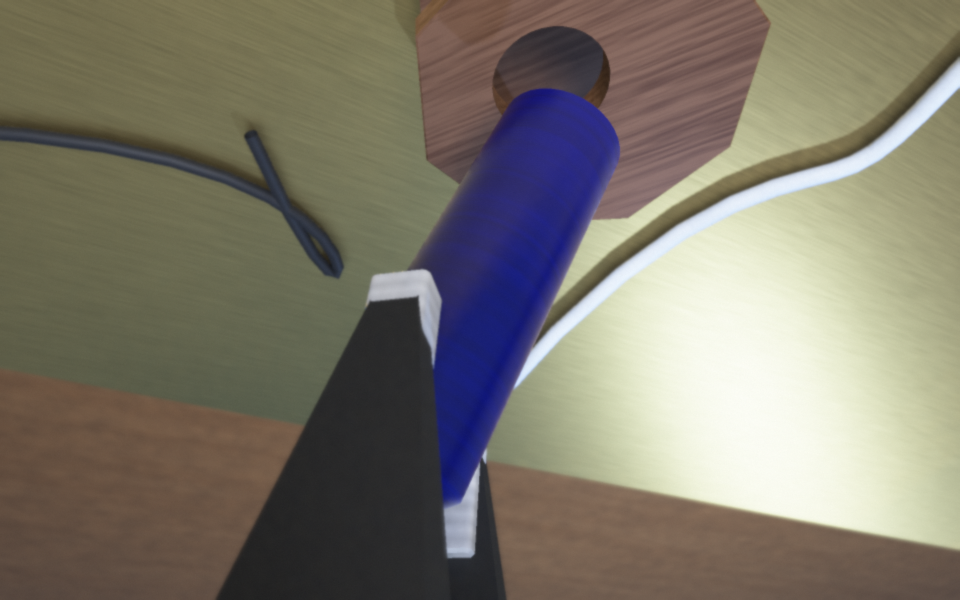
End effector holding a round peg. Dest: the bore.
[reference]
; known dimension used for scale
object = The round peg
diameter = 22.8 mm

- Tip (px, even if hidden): (563, 133)
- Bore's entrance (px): (551, 84)
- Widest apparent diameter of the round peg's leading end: 101 px
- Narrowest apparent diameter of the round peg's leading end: 73 px
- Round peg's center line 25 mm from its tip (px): (510, 232)
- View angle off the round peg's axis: 46 degrees
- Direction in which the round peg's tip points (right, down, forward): [0.41, -0.78, 0.47]
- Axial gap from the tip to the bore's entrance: 14.9 mm
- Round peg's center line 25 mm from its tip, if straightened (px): (585, 223)
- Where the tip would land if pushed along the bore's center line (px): (553, 90)
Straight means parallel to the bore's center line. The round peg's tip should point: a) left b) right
a
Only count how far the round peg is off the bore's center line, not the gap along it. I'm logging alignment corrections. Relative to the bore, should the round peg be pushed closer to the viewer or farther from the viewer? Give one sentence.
It should be pushed closer to the viewer.
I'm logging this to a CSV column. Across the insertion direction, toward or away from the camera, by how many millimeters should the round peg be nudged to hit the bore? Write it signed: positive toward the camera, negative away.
1.6
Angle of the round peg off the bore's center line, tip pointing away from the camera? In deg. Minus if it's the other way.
-2
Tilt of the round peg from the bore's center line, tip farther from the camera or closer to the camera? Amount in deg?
2 degrees closer
